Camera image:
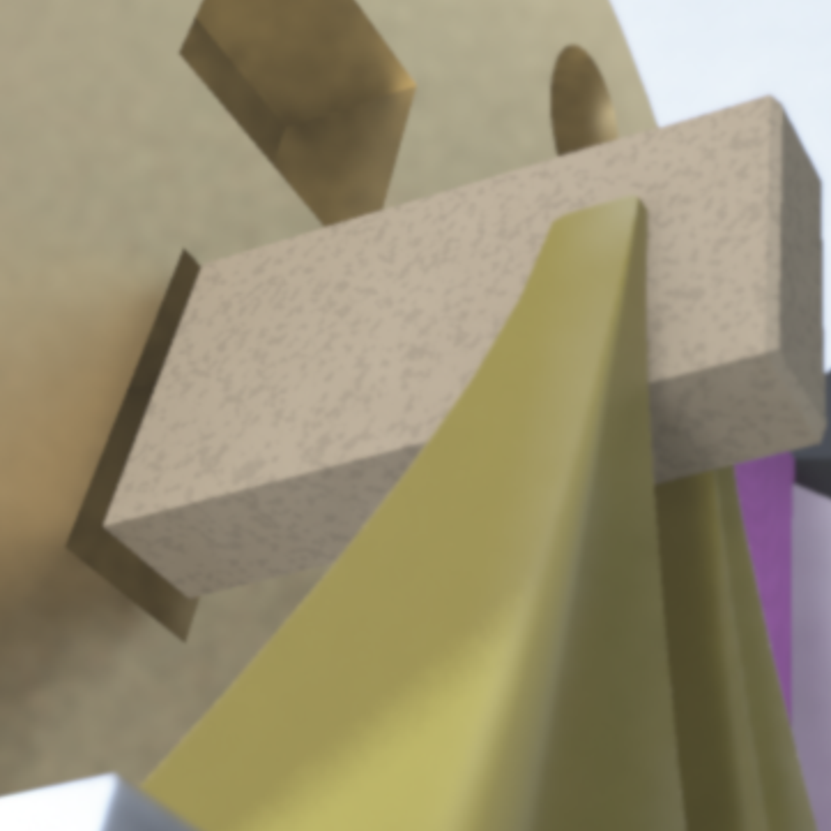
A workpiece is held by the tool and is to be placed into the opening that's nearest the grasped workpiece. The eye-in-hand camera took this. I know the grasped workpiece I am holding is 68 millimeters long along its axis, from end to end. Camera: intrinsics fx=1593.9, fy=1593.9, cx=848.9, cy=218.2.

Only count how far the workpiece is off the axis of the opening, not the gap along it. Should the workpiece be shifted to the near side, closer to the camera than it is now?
No

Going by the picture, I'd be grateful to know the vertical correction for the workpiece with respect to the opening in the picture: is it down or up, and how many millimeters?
Down, 0.9 mm

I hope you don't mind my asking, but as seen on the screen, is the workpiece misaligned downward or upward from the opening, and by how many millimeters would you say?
Upward, 0.9 mm

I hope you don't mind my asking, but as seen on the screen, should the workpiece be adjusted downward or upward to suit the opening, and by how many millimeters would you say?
Downward, 0.9 mm
